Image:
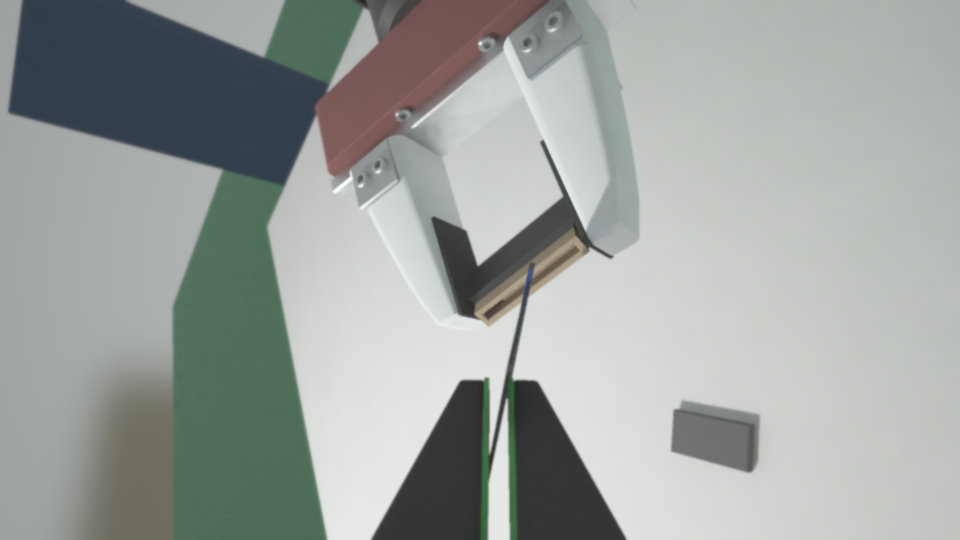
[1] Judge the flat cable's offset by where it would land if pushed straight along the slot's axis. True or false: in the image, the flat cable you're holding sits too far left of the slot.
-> True

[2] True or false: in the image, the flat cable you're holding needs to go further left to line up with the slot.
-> False

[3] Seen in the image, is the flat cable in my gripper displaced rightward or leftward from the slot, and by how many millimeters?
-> Leftward, 2.2 mm

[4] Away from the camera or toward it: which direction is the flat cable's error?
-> Away from the camera.

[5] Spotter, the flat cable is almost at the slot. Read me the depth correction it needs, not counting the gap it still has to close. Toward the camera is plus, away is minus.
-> +2.1 mm

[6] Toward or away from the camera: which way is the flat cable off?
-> Away from the camera

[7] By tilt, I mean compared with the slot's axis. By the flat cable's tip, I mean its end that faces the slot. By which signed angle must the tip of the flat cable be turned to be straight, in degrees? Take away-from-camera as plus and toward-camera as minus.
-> -6.8°

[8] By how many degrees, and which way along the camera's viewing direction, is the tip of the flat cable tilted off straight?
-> 6.8° away from the camera

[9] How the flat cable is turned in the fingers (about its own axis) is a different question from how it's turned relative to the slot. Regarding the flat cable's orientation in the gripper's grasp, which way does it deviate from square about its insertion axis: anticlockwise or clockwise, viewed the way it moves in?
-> Clockwise

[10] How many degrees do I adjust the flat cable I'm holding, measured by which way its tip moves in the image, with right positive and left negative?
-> -5.9°

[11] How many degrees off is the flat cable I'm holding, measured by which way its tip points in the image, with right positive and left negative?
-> 5.9°

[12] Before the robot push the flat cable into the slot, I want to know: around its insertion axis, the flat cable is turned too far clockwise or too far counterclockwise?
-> Too far counterclockwise
